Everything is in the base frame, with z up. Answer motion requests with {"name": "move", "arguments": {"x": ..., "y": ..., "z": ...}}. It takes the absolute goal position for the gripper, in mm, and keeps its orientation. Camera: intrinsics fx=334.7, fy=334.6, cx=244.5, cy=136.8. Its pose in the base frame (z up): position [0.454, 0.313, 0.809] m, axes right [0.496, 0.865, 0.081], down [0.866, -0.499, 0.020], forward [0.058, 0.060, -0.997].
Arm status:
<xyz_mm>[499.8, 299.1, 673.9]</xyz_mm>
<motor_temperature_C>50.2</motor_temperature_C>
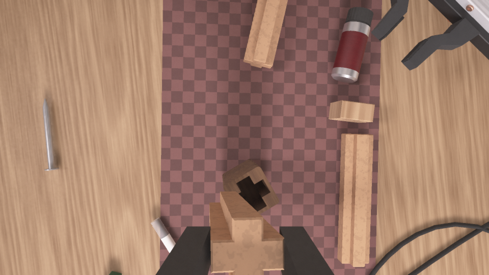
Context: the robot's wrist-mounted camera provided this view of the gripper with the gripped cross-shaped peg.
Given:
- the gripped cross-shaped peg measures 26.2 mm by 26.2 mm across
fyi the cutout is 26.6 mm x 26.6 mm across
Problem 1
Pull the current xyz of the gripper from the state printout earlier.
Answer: [499.8, 299.1, 673.9]
